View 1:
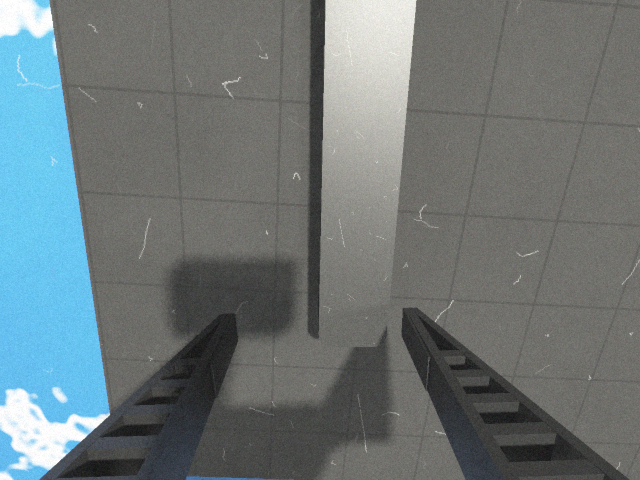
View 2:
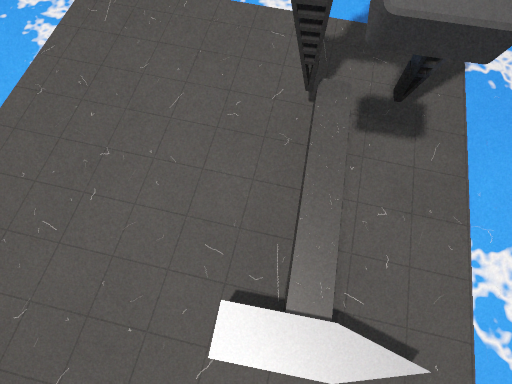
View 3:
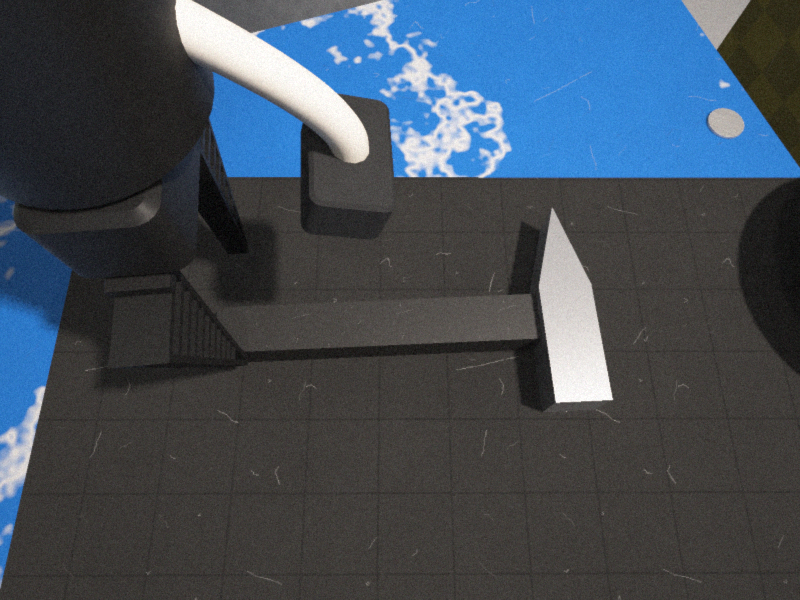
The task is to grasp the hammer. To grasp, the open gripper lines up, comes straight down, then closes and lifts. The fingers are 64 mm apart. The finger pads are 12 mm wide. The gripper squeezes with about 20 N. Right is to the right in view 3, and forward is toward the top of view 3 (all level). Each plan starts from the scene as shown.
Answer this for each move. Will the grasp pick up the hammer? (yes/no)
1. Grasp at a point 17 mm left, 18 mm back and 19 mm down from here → no
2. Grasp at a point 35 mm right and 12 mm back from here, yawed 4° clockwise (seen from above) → no
